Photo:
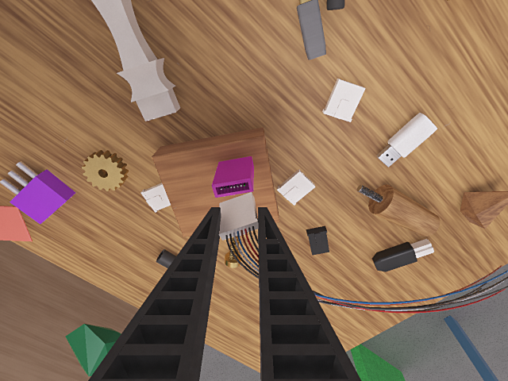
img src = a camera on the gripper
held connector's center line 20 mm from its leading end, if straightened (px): (234, 220)
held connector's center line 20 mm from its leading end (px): (239, 226)
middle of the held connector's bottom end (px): (236, 200)
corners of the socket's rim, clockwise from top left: (215, 187), (247, 182), (249, 189), (217, 194)

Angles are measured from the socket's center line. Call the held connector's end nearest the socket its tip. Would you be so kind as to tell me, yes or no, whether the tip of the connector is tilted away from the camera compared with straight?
No

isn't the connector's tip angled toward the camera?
yes

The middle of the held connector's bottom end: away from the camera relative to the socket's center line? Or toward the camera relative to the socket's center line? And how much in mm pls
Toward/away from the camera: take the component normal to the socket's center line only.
away, 0.7 mm
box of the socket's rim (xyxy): [215, 182, 249, 194]
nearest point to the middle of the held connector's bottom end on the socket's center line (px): (231, 198)

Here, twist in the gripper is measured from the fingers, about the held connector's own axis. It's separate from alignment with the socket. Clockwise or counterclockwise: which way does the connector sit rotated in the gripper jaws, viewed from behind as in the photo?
Counterclockwise

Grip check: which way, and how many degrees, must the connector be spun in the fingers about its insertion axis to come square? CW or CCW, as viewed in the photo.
CW 20°
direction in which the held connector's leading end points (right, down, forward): [-0.10, -0.63, 0.77]
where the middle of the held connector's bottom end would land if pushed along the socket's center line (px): (238, 190)
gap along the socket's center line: 11.0 mm

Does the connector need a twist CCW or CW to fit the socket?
It needs a 9° twist CW.

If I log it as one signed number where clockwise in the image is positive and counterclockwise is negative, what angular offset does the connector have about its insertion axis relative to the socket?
-9°

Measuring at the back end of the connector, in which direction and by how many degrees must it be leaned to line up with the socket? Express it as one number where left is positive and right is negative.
+8°

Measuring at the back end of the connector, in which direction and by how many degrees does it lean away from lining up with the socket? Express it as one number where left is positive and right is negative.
-8°
